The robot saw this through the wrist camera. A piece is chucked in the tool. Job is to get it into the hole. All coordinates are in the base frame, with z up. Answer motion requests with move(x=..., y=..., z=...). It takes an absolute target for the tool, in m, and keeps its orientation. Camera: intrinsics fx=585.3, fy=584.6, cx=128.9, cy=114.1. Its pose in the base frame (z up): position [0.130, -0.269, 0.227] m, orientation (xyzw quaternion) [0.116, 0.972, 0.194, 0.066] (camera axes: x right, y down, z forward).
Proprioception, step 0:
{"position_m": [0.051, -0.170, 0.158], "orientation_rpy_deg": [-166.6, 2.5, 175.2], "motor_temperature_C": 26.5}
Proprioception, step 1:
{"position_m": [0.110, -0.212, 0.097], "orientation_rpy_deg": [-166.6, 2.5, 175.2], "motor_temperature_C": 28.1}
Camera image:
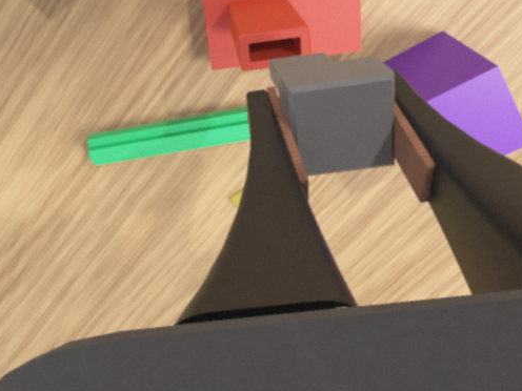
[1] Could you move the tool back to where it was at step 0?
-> move(x=0.051, y=-0.170, z=0.158)

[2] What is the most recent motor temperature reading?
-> 28.1 C

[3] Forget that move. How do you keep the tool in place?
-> move(x=0.110, y=-0.212, z=0.097)

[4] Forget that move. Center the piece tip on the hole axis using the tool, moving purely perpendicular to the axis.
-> move(x=0.114, y=-0.213, z=0.097)
